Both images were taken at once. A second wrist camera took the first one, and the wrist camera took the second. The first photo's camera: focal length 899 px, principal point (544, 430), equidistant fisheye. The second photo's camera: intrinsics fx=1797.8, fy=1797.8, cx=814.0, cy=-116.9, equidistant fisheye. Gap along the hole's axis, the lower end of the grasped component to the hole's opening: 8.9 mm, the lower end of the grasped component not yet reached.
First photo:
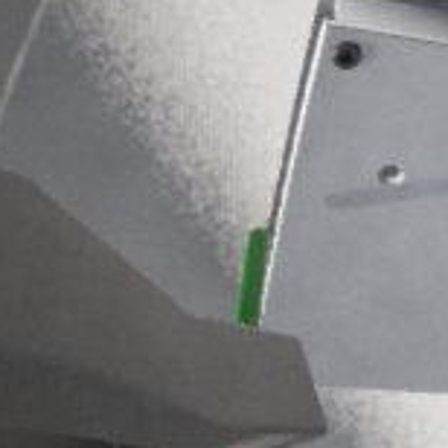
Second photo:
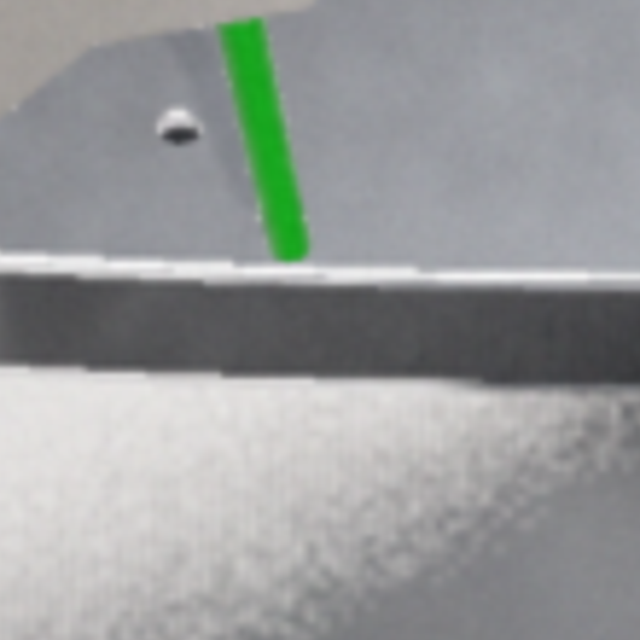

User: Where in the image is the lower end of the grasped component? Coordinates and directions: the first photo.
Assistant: (259, 236)

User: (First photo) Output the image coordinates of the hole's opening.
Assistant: (390, 175)

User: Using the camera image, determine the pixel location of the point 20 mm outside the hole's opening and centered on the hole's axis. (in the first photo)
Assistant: (398, 239)

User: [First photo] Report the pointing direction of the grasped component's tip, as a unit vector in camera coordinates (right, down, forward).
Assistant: [-0.17, -0.71, 0.69]

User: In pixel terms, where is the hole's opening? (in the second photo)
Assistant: (179, 127)

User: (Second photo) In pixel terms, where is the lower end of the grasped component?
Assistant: (290, 245)

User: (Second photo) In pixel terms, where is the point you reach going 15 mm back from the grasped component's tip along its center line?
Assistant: (267, 148)

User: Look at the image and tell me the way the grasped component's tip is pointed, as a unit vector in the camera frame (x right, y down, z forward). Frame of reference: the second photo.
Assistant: [-0.07, 0.75, 0.65]

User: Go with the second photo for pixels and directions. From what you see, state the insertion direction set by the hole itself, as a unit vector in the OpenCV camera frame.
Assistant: [-0.21, 0.80, 0.56]

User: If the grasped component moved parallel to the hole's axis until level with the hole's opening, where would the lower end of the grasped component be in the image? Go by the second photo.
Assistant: (289, 302)

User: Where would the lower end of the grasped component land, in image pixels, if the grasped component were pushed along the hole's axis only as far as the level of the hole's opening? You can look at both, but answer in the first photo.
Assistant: (260, 208)

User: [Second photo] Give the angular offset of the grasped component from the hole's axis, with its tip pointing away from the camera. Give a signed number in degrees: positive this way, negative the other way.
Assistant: 4

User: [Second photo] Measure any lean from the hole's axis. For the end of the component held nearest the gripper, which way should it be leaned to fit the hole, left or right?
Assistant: right

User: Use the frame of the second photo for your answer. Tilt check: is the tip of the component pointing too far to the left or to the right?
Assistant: right

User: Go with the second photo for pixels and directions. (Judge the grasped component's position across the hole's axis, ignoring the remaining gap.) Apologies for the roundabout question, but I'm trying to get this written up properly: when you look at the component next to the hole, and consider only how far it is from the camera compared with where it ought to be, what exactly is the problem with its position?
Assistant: It's too close to the camera

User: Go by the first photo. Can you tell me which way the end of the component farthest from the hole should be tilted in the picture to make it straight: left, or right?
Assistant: Right
